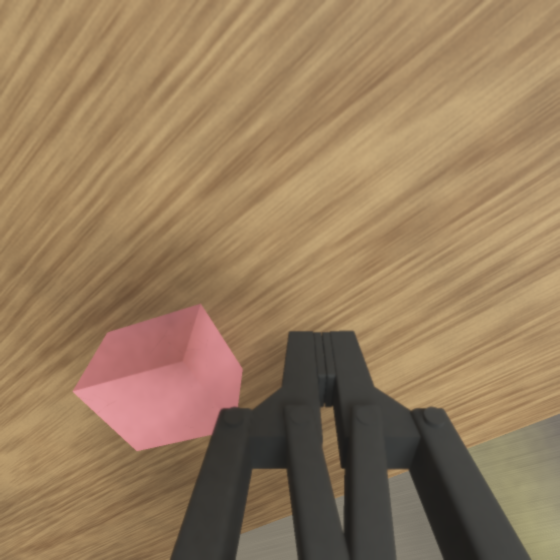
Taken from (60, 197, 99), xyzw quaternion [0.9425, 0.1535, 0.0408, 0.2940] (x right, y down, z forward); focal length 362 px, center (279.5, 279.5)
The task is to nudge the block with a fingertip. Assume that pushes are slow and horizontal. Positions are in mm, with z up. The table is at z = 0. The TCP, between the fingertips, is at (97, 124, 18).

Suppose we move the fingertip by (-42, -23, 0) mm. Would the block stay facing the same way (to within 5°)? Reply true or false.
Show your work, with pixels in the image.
The push goes from (320, 347) to (174, 365).
In the image, it goes mostly left.
The center of mass is at (168, 378). Projected to the push's height, it's at (164, 389).
The push's line passes above the center of mass.
Pushing left, above the center of mass, turns it counterclockwise.
Answer: false

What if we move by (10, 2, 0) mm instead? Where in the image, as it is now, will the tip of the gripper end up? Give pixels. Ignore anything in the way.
(351, 350)

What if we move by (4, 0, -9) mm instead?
(328, 331)
